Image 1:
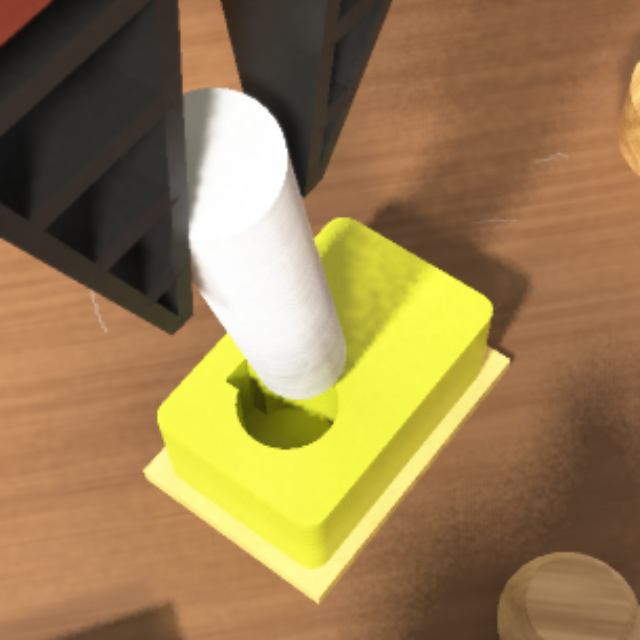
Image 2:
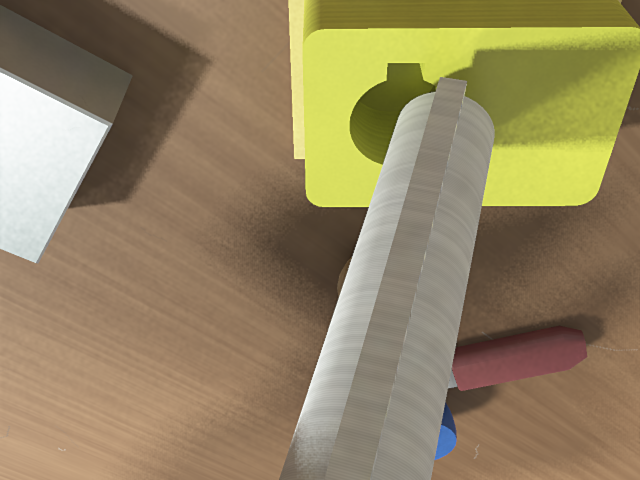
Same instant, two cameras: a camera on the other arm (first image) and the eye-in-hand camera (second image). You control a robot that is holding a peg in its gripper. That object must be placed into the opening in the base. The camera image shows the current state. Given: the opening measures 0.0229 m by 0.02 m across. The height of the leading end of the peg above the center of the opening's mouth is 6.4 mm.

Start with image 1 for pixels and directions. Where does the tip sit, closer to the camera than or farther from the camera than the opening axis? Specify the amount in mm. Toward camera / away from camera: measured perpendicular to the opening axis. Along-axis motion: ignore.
Farther, 6.9 mm
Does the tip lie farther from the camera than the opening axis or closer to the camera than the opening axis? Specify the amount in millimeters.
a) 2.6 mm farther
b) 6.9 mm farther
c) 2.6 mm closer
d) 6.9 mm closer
b
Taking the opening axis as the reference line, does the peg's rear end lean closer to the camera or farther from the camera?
Closer
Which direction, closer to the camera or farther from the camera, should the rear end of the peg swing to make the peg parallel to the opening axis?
Farther
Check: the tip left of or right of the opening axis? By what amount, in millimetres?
Right, 3.3 mm
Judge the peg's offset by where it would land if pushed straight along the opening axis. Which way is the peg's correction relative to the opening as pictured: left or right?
Left
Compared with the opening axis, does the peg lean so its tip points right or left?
Right
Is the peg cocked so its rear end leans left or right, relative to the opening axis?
Left
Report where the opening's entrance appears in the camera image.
(287, 402)
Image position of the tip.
(299, 353)
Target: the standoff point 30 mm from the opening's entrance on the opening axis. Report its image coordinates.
(278, 319)
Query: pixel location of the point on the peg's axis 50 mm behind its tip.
(264, 279)
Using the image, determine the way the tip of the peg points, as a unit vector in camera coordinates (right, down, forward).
[0.13, 0.16, 0.98]
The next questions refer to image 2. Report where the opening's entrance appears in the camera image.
(401, 124)
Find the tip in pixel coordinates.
(444, 131)
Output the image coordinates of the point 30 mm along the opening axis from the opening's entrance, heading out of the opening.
(418, 225)
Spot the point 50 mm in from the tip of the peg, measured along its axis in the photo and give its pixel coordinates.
(385, 361)
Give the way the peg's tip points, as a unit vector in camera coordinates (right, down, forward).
[0.28, -0.74, 0.62]
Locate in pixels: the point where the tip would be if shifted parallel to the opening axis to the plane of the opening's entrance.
(440, 113)
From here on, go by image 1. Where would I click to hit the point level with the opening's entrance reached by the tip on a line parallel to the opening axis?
(301, 370)
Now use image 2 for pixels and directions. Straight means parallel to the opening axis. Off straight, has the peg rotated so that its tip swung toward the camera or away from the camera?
Toward the camera
